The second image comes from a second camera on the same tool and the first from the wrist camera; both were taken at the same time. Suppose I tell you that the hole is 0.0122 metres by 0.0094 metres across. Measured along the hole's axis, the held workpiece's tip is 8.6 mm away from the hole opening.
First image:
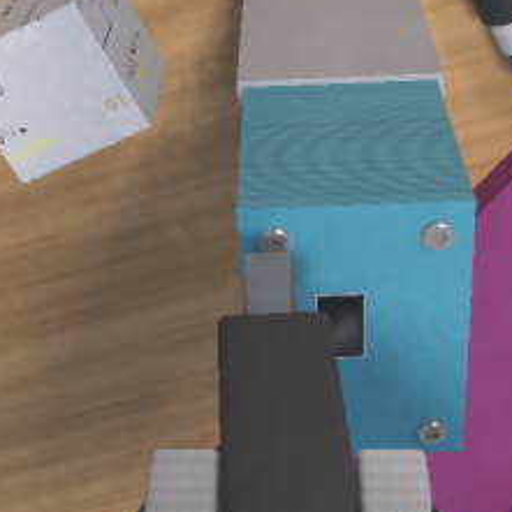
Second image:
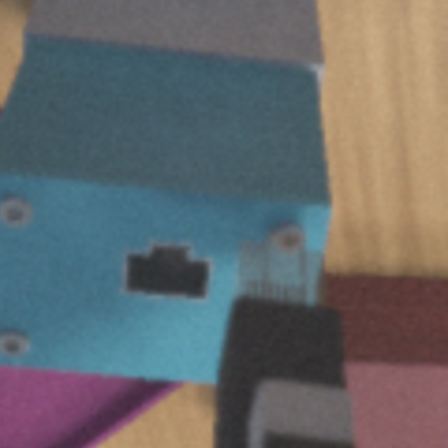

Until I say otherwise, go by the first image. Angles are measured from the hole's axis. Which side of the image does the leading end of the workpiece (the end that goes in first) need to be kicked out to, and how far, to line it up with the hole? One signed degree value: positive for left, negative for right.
-3°
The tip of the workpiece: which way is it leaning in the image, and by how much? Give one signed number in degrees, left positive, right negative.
3°
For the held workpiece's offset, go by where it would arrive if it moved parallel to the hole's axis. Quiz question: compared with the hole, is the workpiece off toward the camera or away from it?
Toward it
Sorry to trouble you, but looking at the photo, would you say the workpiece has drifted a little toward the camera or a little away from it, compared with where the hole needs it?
toward
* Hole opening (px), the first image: (340, 326)
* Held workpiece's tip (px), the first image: (268, 284)
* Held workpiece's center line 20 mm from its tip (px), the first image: (276, 377)
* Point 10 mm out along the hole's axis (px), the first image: (344, 368)
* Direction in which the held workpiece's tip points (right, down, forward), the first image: [-0.07, -0.49, 0.87]
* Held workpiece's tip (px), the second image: (278, 263)
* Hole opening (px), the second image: (167, 276)
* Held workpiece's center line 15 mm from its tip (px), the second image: (278, 340)
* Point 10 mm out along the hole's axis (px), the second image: (162, 320)
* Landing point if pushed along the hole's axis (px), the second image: (277, 226)
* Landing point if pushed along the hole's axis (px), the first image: (268, 250)
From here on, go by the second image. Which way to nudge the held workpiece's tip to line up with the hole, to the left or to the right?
Left
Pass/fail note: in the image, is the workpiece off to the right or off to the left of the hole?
Off to the right
